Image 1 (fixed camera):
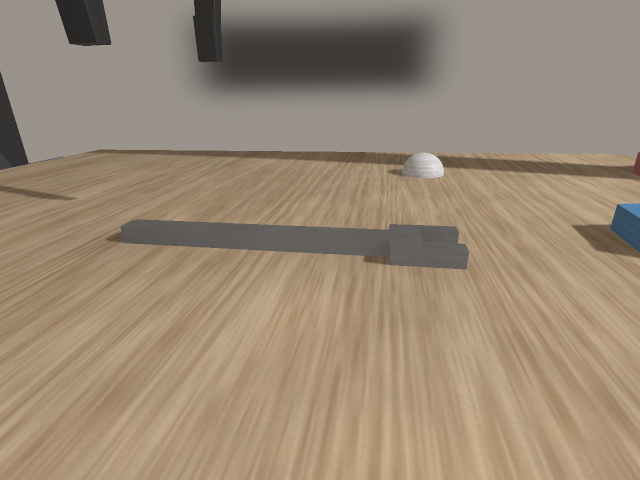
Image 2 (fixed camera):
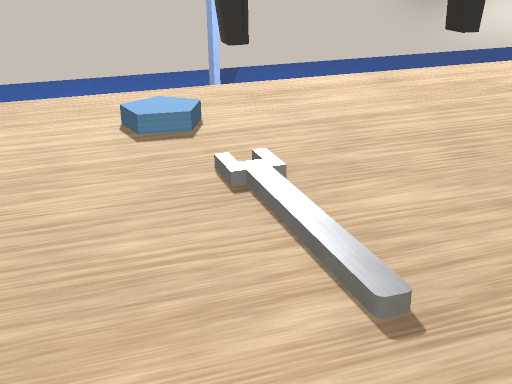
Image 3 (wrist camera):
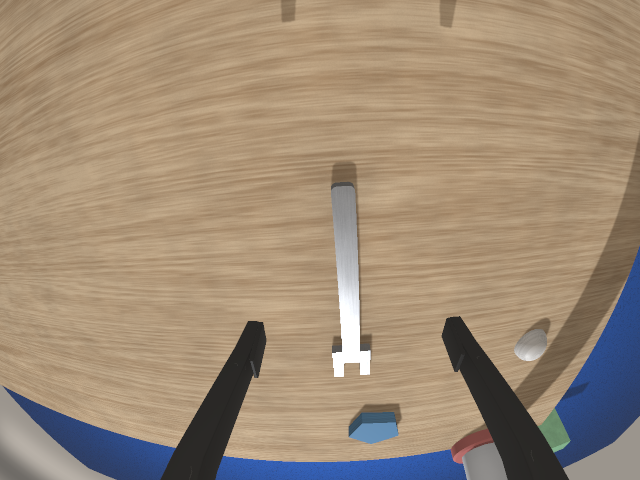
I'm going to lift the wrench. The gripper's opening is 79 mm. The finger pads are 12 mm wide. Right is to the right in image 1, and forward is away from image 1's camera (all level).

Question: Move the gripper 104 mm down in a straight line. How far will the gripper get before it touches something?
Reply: About 92 mm
